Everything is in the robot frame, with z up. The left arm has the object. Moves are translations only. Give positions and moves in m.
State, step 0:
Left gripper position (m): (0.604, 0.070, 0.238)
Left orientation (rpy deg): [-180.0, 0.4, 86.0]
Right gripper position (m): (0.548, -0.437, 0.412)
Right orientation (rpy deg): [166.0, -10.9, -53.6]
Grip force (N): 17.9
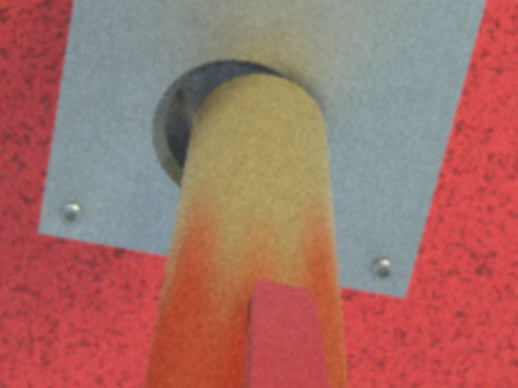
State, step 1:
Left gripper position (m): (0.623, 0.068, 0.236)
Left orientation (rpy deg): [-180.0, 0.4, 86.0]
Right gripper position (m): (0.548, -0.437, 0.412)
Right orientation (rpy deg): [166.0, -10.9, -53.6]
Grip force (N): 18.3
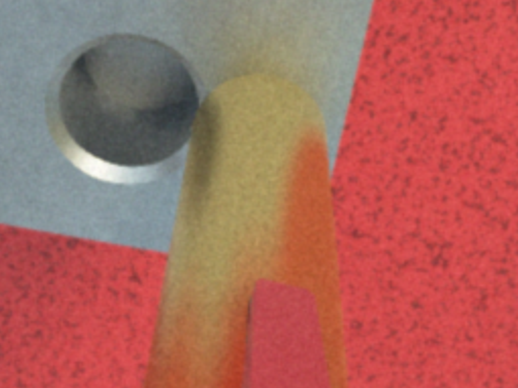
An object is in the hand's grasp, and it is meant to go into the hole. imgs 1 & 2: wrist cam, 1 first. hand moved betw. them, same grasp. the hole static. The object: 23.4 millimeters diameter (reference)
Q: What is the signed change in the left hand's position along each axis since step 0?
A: (0.019, -0.002, -0.002)
